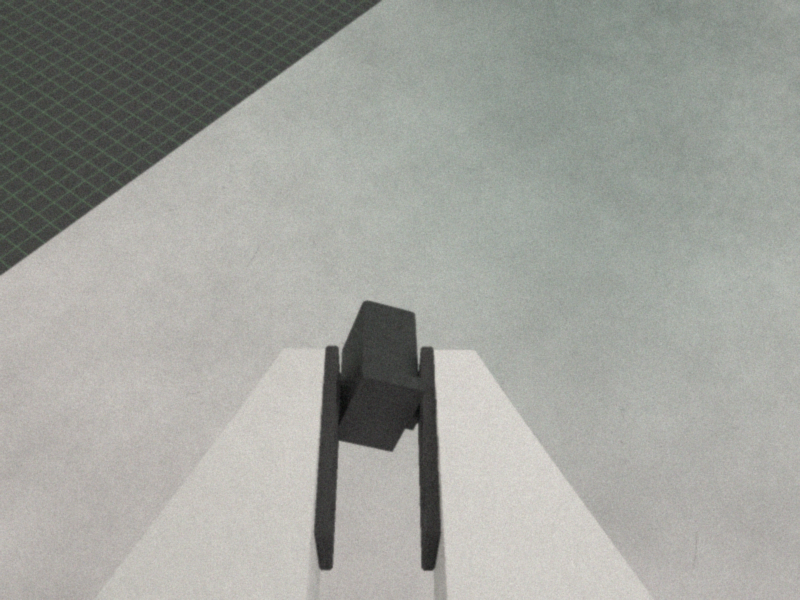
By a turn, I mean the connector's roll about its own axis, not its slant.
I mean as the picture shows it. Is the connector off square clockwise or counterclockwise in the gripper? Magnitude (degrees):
Clockwise, 18 deg
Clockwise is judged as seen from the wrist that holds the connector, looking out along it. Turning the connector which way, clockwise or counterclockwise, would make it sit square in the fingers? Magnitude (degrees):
Counterclockwise, 18 deg
